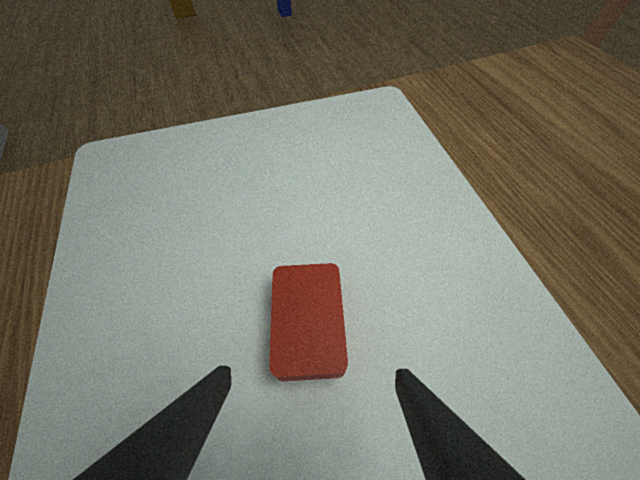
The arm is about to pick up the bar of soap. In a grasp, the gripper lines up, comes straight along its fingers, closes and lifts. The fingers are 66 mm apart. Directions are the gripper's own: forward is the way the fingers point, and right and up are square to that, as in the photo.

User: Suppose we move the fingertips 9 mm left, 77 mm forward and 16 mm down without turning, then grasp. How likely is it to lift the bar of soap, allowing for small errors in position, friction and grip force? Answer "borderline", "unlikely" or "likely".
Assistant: unlikely
